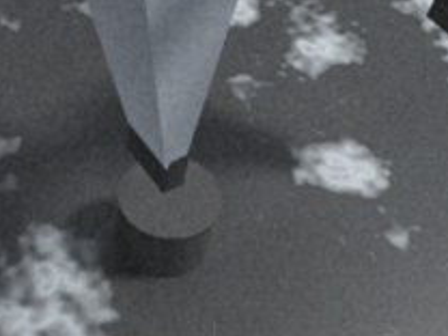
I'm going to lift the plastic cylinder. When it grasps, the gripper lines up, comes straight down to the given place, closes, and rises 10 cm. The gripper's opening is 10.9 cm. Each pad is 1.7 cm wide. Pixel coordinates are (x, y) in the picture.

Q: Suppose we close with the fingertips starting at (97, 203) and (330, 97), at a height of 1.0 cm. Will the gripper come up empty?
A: Yes.
